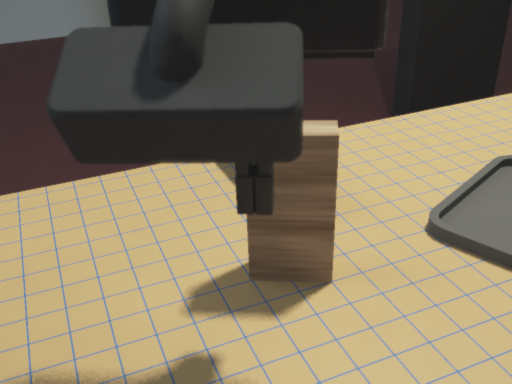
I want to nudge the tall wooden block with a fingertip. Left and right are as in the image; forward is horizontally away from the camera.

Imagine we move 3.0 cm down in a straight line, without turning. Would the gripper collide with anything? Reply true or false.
false
